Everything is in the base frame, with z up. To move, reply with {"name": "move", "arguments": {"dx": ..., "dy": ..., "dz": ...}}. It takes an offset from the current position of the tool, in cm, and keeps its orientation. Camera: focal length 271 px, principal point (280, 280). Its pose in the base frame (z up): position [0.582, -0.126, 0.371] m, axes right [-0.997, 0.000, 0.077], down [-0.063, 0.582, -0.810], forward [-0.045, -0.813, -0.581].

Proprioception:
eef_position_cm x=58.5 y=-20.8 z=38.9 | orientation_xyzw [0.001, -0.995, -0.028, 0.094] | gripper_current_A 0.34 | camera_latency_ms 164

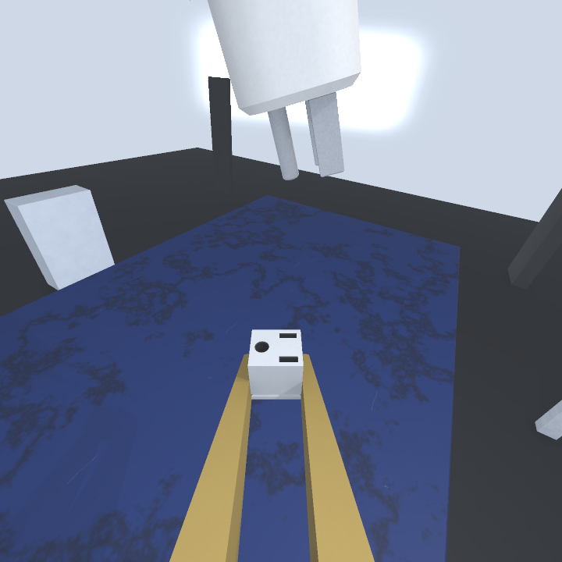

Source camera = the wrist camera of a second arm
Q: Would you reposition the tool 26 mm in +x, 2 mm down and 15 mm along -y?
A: {"name": "move", "arguments": {"dx": 2.6, "dy": -1.5, "dz": -0.2}}

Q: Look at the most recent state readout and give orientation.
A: [0.001, -0.995, -0.028, 0.094]

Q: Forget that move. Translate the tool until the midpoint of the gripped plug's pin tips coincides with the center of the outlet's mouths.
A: {"name": "move", "arguments": {"dx": 0.6, "dy": 0.6, "dz": -6.9}}
